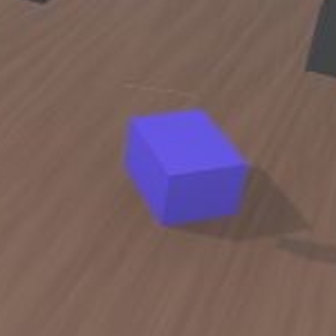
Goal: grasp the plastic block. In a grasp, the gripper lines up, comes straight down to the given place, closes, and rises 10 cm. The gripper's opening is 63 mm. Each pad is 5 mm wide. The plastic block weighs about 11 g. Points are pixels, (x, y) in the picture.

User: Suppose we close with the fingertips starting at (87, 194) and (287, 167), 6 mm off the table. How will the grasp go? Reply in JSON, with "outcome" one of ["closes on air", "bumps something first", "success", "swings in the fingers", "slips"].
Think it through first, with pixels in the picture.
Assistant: Way in: clear.
The fingers overlap it by 12 mm from their tips.
Width at the pads: 22 mm
Once gripped, the pads press on it head-on.
Weight: about 11 g
Center of mass: (182, 165), 4 mm horizontally from the middle of where it's gripped
The pads can hold that.
Answer: {"outcome": "success"}
